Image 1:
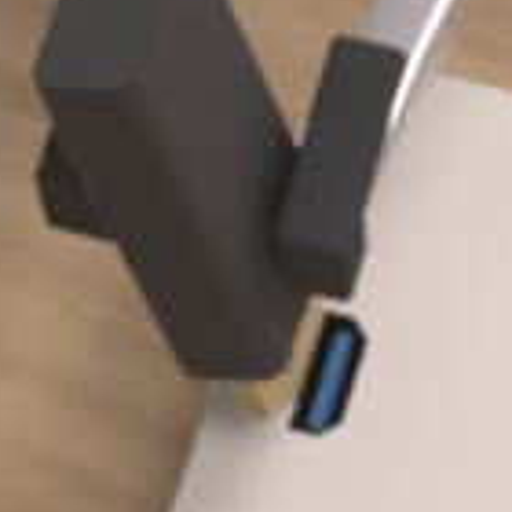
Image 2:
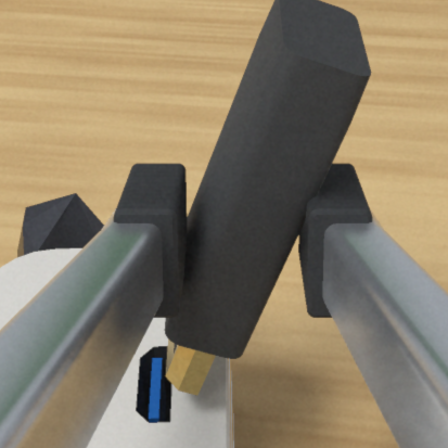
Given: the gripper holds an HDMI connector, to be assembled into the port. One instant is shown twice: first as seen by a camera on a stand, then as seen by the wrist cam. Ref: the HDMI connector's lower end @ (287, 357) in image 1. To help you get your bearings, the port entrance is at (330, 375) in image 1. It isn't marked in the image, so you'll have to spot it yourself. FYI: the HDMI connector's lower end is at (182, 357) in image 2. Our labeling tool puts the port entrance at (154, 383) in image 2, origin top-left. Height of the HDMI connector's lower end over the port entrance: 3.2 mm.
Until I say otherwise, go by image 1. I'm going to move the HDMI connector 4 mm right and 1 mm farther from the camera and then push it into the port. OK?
No. Tilt the HDMI connector's tail end 22° right, pivoting on its tip. Then make that move, and push it straight in.

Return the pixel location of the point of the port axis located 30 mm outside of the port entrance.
(362, 172)

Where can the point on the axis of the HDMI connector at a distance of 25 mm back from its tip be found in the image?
(203, 188)

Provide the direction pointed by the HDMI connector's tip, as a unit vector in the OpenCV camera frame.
[0.33, 0.56, 0.76]

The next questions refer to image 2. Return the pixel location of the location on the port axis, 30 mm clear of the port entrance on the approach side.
(134, 207)

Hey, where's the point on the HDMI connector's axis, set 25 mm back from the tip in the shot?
(245, 211)

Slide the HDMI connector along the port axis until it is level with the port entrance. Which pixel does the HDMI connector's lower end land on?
(184, 373)

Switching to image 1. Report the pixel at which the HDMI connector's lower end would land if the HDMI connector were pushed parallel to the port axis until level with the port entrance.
(284, 377)

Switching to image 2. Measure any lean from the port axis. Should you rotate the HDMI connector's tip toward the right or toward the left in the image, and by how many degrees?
Toward the right, 22°

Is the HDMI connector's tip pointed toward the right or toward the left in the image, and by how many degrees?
Toward the left, 22°
